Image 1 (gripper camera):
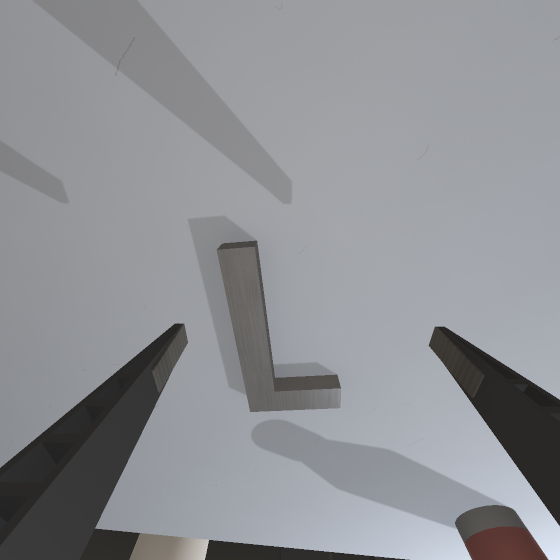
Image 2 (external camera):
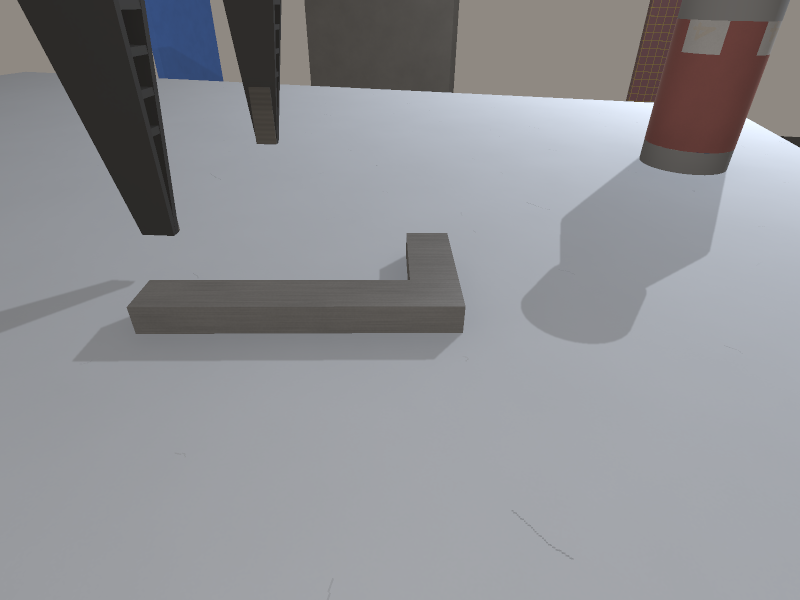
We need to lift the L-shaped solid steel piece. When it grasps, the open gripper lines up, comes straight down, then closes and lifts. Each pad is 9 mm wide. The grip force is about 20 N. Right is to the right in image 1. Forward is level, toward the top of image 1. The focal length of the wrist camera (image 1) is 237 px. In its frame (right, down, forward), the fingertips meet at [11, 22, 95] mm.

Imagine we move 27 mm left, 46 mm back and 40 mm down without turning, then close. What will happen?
It's held firmly, and lifts cleanly.

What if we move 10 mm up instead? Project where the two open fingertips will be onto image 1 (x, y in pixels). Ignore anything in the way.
[177, 350] and [448, 354]
